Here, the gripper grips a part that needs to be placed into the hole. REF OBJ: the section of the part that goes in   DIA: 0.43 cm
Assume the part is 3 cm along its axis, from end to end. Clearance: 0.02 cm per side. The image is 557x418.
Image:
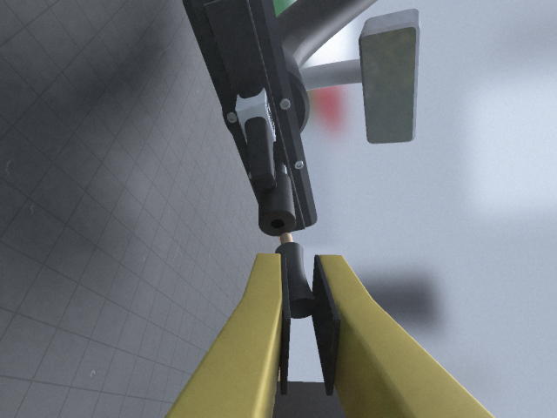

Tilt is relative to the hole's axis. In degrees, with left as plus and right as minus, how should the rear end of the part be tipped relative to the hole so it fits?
+5°

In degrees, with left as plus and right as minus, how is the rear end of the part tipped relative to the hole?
-5°

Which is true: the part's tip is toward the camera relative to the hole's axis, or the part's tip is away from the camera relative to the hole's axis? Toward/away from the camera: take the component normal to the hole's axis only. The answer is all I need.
Away

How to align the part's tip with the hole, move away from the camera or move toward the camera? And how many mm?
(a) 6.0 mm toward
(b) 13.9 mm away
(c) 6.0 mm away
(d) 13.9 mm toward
a

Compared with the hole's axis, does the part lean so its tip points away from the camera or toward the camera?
Away

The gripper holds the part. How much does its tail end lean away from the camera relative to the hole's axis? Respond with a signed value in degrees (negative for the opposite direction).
-4

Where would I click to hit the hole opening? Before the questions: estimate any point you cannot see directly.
(277, 224)

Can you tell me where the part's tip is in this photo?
(285, 236)

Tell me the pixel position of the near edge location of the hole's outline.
(277, 219)

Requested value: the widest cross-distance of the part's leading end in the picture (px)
12 px

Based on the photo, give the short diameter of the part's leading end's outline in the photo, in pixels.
8 px

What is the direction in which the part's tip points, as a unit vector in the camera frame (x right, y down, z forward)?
[-0.13, -0.60, 0.79]

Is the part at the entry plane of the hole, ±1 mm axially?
Yes

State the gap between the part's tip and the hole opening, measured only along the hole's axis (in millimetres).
0.7 mm

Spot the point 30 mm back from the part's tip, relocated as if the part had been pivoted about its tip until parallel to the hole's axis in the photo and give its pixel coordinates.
(293, 313)

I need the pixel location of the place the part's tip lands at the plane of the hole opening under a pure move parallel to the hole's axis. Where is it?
(285, 235)
